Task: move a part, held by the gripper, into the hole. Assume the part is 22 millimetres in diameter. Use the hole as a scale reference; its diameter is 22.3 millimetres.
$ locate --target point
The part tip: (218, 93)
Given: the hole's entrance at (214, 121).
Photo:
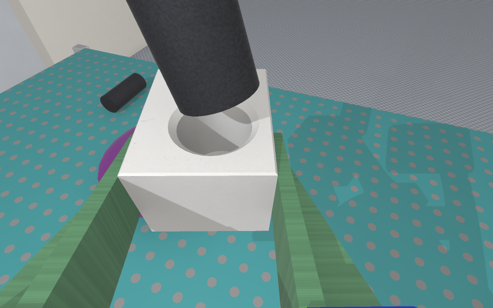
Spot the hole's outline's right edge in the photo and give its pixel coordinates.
(251, 118)

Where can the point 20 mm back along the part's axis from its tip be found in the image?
(187, 10)

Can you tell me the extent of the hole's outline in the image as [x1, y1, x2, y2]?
[175, 97, 252, 149]

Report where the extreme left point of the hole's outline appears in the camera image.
(175, 124)

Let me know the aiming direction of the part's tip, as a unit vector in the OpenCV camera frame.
[0.27, 0.77, 0.58]

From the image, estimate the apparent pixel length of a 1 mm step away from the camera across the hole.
2.3

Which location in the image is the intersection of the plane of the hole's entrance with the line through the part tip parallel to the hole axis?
(221, 122)

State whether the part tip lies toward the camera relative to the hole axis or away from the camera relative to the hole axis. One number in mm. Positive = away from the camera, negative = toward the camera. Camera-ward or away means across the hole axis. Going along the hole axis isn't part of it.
-0.5

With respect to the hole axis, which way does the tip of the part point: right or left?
Right

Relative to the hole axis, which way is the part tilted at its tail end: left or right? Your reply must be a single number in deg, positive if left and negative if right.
14

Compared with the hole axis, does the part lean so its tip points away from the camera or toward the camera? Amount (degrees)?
Toward, 15°

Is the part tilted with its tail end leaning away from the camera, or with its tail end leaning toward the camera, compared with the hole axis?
Away
